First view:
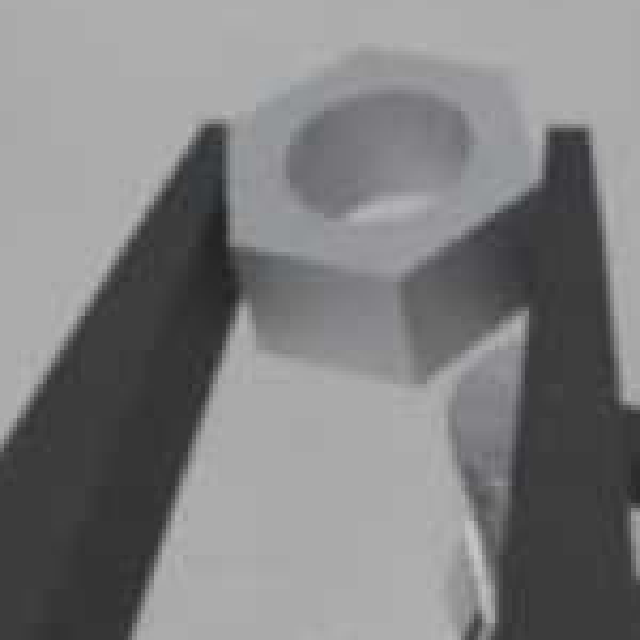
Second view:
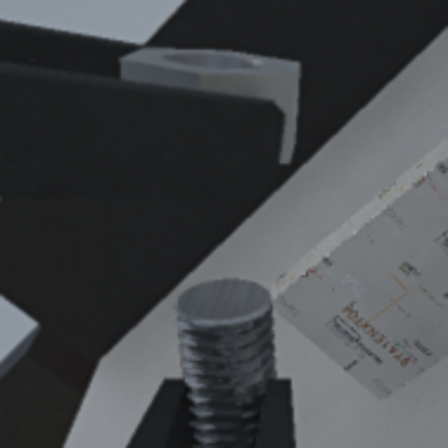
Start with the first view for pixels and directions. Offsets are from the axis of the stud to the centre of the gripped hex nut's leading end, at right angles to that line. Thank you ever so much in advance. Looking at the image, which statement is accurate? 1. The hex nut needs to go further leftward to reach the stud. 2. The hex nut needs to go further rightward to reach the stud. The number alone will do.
2
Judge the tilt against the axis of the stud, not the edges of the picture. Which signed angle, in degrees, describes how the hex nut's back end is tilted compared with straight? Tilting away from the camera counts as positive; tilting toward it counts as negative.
+7°
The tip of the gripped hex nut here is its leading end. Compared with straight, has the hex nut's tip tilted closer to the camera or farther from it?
Closer to the camera.
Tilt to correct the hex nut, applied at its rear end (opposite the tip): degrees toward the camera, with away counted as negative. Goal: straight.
7°
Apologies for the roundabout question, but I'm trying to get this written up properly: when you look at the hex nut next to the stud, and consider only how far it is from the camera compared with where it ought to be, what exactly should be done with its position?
Move it closer to the camera
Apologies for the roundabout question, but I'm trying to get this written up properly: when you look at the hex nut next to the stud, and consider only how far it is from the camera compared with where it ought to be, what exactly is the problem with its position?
It's too far from the camera
